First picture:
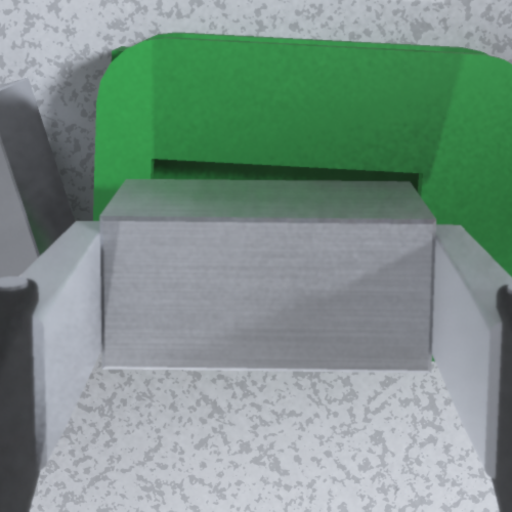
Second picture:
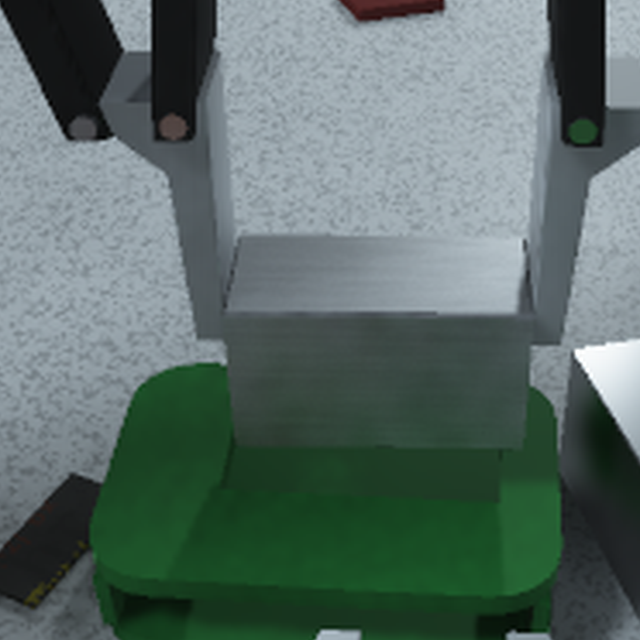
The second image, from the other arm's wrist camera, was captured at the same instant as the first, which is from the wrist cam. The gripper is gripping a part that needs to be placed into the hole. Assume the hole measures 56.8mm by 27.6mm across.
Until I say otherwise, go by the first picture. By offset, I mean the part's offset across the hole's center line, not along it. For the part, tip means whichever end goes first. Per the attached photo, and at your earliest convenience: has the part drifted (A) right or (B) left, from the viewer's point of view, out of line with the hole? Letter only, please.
B

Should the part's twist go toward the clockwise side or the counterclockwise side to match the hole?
clockwise

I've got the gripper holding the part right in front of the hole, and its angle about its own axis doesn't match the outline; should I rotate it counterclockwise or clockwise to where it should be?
Rotate it 3° clockwise.

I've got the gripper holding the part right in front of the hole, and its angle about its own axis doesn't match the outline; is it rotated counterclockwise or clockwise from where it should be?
It's rotated 3° counterclockwise from where it should be.
